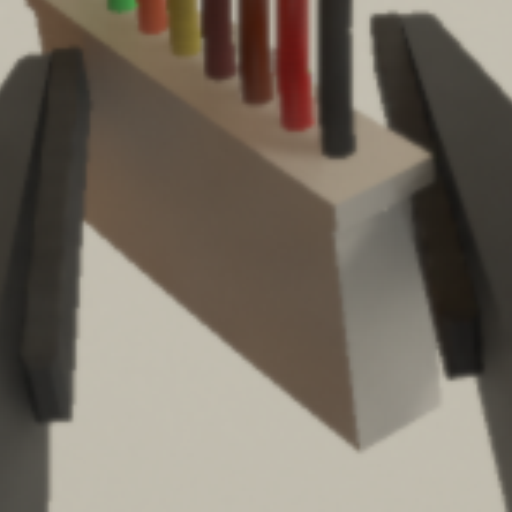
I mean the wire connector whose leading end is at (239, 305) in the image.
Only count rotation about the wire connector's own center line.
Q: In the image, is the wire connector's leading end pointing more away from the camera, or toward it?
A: Away
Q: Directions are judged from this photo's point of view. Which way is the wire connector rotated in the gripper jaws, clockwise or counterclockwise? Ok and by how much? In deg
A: Counterclockwise, 32 degrees
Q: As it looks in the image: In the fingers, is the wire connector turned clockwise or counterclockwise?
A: Counterclockwise
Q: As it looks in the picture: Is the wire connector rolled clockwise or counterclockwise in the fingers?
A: Counterclockwise
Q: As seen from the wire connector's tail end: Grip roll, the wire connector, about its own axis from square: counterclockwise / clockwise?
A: Counterclockwise
